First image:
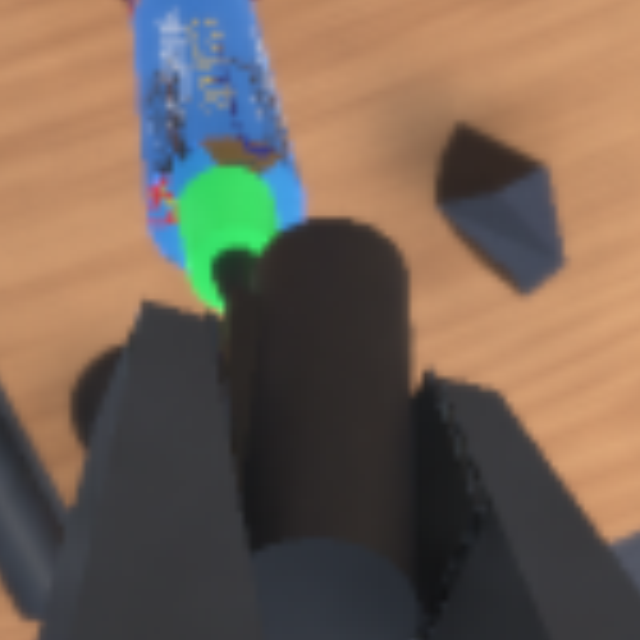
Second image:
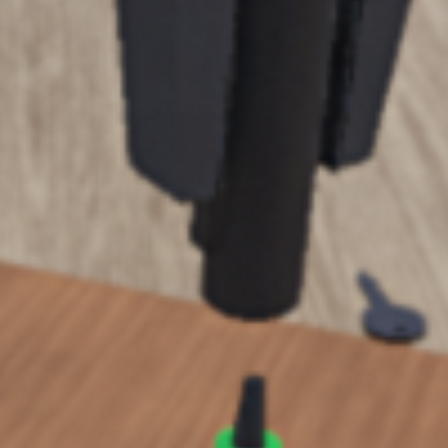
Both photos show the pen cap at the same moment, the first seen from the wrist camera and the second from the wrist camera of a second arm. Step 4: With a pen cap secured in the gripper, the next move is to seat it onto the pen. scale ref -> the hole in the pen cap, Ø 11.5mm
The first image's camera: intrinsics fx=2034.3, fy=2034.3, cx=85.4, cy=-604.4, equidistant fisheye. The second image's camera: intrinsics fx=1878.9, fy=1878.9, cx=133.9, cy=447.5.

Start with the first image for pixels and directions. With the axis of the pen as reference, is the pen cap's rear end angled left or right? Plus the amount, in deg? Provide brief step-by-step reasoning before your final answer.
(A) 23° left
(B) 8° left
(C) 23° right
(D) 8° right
Leading end at [329, 283]
30 mm back along its center line: [322, 465]
If it were straight, that would be at [372, 438]
The difference has a component of 54.4 px left
At about 12.81 px/mm, that's 54.4 / 12.81 = 4.2 mm
Its rear end leans asin(4.2 / 30) = 8° that way, so its leading end points right
Final answer: B
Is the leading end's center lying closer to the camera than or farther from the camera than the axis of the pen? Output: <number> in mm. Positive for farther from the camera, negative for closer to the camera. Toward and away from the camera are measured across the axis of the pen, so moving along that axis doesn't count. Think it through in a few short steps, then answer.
The first image: leading end at [329, 283], pen at [243, 313]
The second image: leading end at [250, 292], pen at [255, 380]
Let g be the gap along the axis, d the offset away from the first image's camera, and s the offset to the right in the first image
s ≈ 8.5 mm
In the first image it looks -1.3 mm out along the axis: 0.44 g + 0.9 d - 0.04 s = -1.3
In the second image it looks 12.2 mm out along the axis: 0.86 g - 0.18 d + 0.47 s = 12.2
Solving: g = 8.5 mm, d = -5.2 mm
Final answer: -5.2
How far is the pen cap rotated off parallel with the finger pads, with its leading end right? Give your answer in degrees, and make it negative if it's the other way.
5
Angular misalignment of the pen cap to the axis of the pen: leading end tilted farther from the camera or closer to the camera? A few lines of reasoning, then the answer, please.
Leading end at [329, 283]
30 mm back along its center line: [322, 465]
If it were straight, that would be at [372, 438]
The difference has a component of 16.6 px farther from the camera
At about 10.51 px/mm, that's 16.6 / 10.51 = 1.6 mm
Its rear end leans asin(1.6 / 30) = 3° that way, so its leading end points closer to the camera
Final answer: closer
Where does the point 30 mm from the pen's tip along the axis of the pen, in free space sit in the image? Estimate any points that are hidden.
[269, 464]
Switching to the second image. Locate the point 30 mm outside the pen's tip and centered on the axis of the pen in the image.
[275, 181]
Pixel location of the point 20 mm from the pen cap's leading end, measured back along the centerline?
[262, 171]
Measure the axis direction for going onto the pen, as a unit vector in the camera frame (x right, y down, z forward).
[-0.05, 0.84, 0.54]
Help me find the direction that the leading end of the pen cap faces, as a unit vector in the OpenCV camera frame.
[-0.03, 0.75, 0.66]
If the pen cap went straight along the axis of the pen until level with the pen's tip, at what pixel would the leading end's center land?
[245, 344]
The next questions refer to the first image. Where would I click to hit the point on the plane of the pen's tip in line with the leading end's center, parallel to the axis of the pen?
[319, 247]
